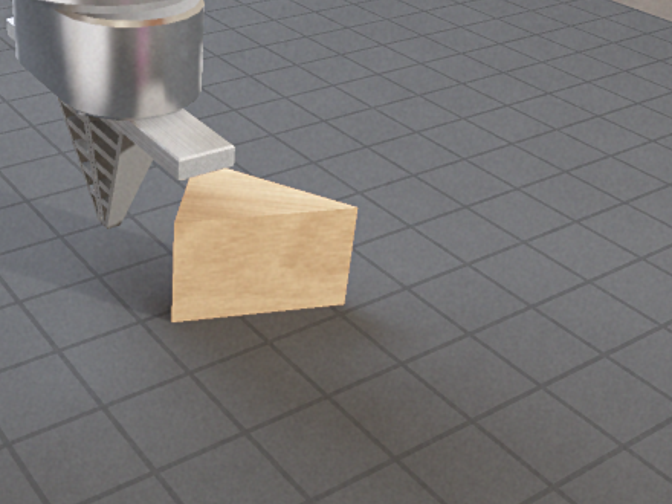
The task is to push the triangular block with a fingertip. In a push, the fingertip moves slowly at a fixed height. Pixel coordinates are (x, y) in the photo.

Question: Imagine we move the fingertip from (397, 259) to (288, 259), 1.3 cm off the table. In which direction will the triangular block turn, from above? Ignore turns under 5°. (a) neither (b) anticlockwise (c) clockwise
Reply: c
